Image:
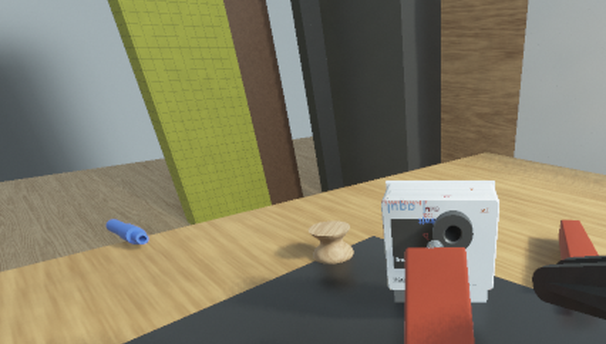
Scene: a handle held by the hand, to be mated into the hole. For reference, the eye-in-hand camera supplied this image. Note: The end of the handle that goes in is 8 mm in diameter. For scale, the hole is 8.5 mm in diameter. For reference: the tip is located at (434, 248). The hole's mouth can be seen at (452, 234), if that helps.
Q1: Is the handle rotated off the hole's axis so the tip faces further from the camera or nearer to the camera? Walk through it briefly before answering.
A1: If it were straight, the handle would be seen about 24° from end-on
It's seen about 27° from end-on
Its tail end leans 27 - 24 = 3° further from the camera, so its tip points nearer to the camera
So: nearer
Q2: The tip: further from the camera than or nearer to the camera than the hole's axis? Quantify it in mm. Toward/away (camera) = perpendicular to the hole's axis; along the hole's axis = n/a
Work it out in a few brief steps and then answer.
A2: Tip at (434, 248), hole at (452, 234)
Gap along the axis ≈ 29.9 mm
Pushed straight in, it lands at (435, 223)
Its miss has a component of 11.3 px nearer to the camera
Scale that way ≈ 1.86 px/mm
Offset = 11.3 / 1.86 = 6.1 mm
So: nearer, 6.1 mm
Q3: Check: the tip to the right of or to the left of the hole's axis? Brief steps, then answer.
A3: Tip at (434, 248), hole at (452, 234)
Gap along the axis ≈ 29.9 mm
Pushed straight in, it lands at (435, 223)
Its miss has a component of 17.0 px to the left
Scale that way ≈ 1.96 px/mm
Offset = 17.0 / 1.96 = 8.7 mm
So: left
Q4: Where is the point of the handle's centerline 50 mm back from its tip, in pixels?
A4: (437, 314)
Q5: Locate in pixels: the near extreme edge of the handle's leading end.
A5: (434, 240)
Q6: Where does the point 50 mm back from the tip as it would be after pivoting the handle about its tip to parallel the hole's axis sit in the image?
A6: (432, 309)
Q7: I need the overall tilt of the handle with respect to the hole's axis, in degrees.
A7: 3°
